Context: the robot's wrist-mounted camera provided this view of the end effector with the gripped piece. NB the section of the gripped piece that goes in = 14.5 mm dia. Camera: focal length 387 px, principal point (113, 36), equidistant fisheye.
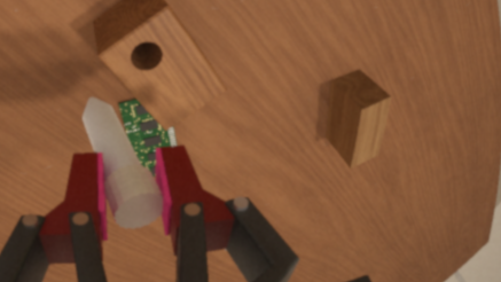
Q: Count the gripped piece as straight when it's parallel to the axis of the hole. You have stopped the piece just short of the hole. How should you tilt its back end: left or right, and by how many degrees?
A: Left, 9.7°

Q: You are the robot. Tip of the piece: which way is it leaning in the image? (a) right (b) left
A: b

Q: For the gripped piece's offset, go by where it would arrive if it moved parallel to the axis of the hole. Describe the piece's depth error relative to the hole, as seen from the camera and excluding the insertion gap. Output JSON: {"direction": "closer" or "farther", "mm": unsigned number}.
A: {"direction": "farther", "mm": 14.9}

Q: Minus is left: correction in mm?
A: 29.4 mm
